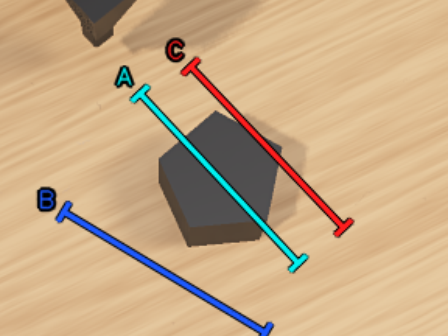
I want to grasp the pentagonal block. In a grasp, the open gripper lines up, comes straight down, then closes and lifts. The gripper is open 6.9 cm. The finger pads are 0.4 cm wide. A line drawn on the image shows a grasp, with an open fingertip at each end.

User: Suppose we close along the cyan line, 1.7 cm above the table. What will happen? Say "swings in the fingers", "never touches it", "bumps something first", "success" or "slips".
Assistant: success
